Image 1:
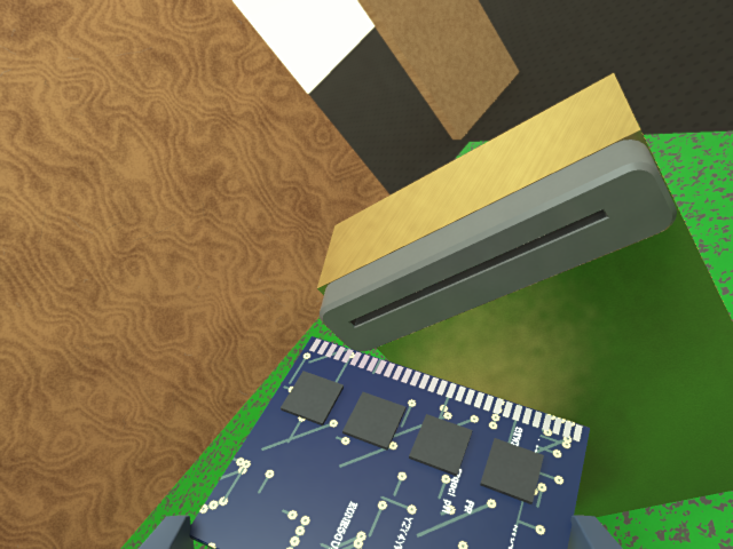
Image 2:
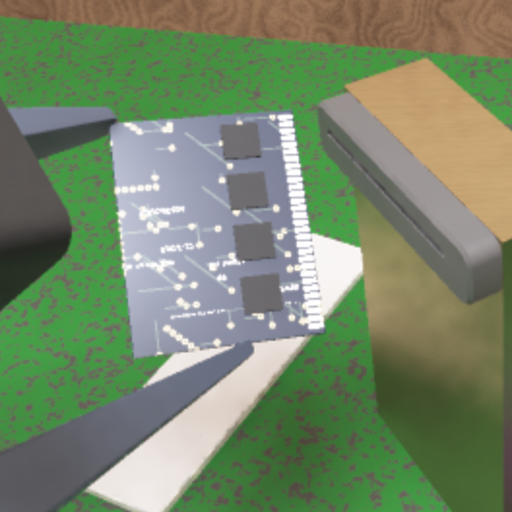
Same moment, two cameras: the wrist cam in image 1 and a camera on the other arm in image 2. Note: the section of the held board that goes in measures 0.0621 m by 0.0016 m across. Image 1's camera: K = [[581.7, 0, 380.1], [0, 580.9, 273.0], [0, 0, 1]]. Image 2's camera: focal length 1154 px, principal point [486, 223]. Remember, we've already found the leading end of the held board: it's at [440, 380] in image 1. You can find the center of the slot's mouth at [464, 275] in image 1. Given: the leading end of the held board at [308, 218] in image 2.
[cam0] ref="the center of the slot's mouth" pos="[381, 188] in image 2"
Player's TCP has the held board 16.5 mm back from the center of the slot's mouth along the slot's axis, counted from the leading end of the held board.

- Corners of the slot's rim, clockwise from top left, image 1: [351, 321], [599, 211], [603, 219], [356, 326]
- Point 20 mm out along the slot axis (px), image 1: [463, 344]
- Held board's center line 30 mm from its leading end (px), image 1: [387, 508]
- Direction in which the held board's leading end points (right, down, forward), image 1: [0.39, -0.66, 0.65]
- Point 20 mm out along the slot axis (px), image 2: [312, 215]
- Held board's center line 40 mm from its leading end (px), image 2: [152, 235]
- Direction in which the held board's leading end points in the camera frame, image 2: [0.95, -0.10, 0.29]
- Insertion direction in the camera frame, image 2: [0.84, -0.35, 0.41]
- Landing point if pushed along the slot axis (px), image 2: [363, 197]
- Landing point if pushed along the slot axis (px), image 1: [443, 324]
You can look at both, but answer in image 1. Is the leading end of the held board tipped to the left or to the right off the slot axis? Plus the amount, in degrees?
Right, 17°
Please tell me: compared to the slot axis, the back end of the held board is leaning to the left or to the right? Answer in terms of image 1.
Left
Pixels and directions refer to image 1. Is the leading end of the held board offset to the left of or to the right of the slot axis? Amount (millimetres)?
Left, 4 mm
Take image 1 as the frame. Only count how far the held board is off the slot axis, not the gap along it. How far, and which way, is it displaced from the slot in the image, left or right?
4 mm left
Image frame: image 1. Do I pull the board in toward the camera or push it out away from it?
Pull it in toward the camera, 16 mm.
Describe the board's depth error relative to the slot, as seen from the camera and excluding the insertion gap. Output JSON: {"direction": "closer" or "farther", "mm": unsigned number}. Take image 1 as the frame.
{"direction": "farther", "mm": 16}
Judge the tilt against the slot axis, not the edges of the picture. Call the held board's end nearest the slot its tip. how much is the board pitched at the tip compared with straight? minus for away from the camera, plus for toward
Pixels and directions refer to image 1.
+3°
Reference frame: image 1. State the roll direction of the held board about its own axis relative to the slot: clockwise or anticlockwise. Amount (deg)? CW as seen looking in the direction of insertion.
Clockwise, 36°
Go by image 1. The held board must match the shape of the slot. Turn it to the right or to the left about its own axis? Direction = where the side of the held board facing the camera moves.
Left
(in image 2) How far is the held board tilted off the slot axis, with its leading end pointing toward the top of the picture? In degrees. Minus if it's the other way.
-15
